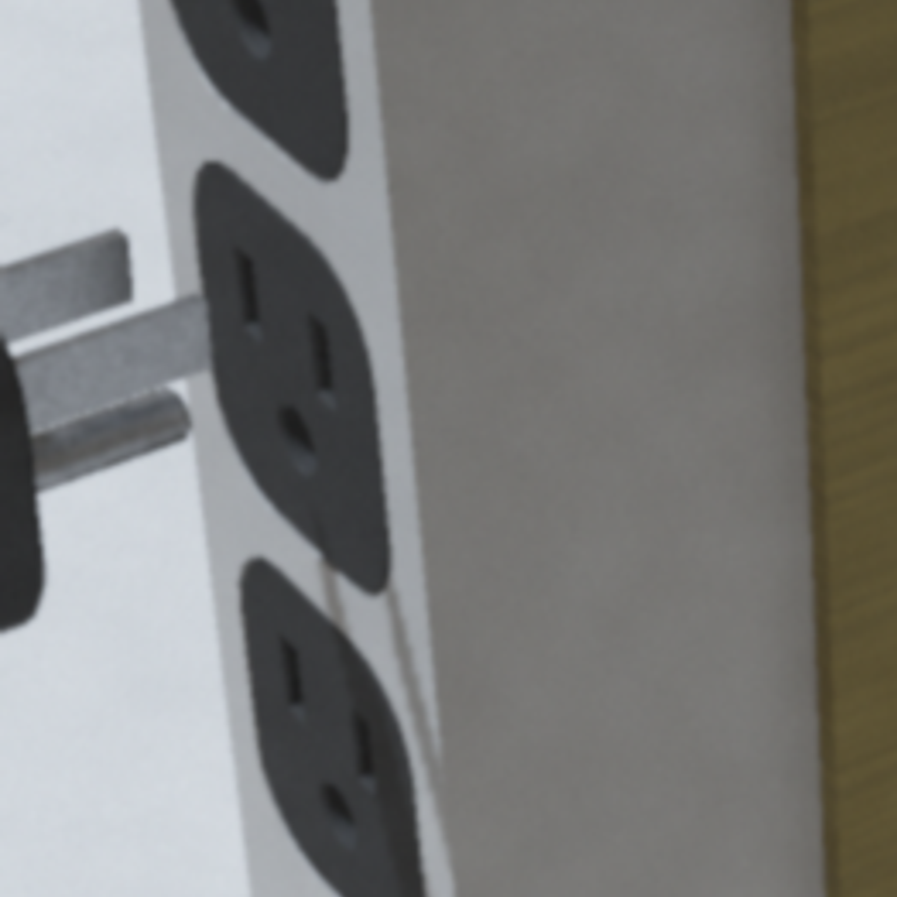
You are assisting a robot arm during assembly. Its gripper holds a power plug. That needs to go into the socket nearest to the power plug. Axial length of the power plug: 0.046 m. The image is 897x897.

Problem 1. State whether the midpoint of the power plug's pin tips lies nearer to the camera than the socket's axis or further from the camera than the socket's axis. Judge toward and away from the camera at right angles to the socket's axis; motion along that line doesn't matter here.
Nearer
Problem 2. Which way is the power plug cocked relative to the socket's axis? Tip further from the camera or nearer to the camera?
Further
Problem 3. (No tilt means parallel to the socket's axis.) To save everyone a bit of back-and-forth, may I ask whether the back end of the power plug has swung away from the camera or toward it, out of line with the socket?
Toward
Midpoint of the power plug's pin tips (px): (173, 350)
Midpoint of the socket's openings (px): (290, 380)
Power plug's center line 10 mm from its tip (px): (62, 389)
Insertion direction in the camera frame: [0.81, -0.33, 0.49]
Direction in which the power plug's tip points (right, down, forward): [0.78, -0.32, 0.54]
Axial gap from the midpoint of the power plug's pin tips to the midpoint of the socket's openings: 9.8 mm
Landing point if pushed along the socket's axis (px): (282, 312)
